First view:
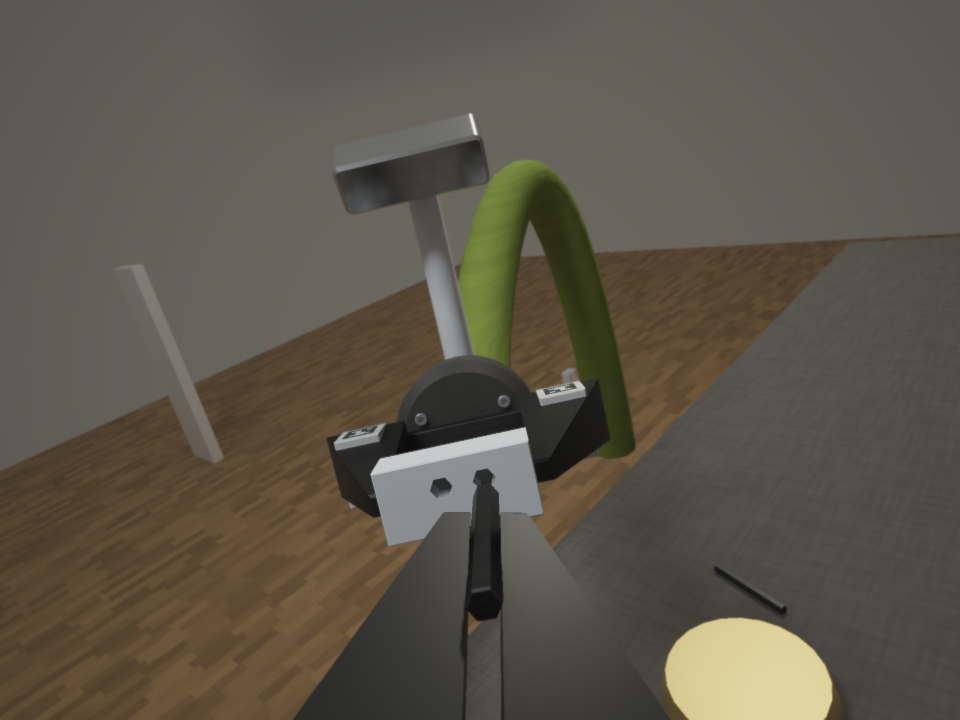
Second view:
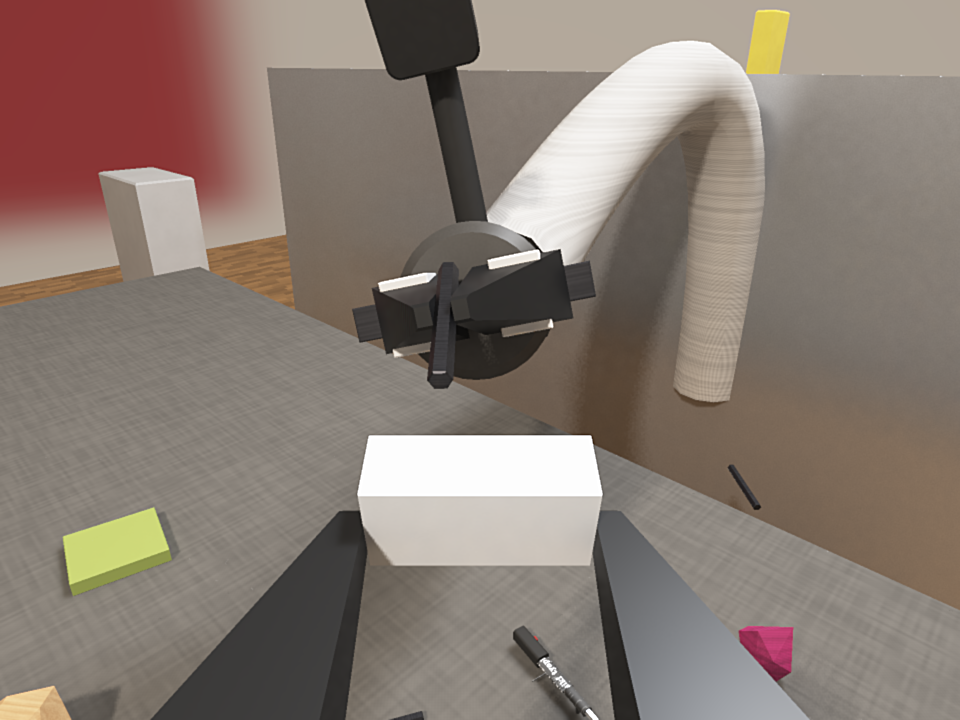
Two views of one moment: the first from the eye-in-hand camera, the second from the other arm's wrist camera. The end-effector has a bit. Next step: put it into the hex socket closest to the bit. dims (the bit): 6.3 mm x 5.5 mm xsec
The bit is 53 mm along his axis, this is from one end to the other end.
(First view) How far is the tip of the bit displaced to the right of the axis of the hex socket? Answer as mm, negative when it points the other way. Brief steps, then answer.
Tip at (485, 494), hex socket at (484, 479)
Gap along the axis ≈ 23.1 mm
Pushed straight in, it lands at (486, 467)
Its miss has a component of 1.8 px to the right
Scale that way ≈ 3.59 px/mm
Offset = 1.8 / 3.59 = 0.5 mm
Answer: 0.5

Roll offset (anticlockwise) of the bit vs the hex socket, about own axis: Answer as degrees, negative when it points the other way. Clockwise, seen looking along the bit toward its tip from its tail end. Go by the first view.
-2

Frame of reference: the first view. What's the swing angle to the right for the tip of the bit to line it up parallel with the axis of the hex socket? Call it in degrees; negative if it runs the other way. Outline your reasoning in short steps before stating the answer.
Tip at (485, 494)
50 mm back along its center line: (484, 595)
If it were straight, that would be at (484, 595)
The difference has a component of 0.0 px to the left
At about 6.1 px/mm, that's 0.0 / 6.1 = 0.0 mm
Its tail end leans asin(0.0 / 50) = 0° that way
Answer: 0

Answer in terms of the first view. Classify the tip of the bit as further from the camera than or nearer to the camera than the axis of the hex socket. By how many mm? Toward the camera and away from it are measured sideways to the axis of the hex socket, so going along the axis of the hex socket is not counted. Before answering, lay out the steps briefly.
The first view: tip at (485, 494), hex socket at (484, 479)
The second view: tip at (440, 381), hex socket at (441, 462)
Let g be the gap along the axis, d the offset away from the first view's camera, and s the offset to the right in the first view
s ≈ 0.5 mm
In the first view it looks 3.6 mm out along the axis: 0.3 g + 0.95 d = 3.6
In the second view it looks 19.0 mm out along the axis: 0.73 g - 0.65 d - 0.22 s = 19.0
Solving: g = 23.1 mm, d = -3.5 mm
Answer: Nearer, 3.5 mm
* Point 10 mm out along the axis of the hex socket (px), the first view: (483, 490)
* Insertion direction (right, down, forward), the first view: [0.01, -0.12, 0.99]
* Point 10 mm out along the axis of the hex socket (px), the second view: (443, 429)
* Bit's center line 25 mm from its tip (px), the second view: (444, 321)
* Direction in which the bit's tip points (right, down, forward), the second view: [0.00, 0.61, -0.79]
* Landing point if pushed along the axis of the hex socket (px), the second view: (434, 451)
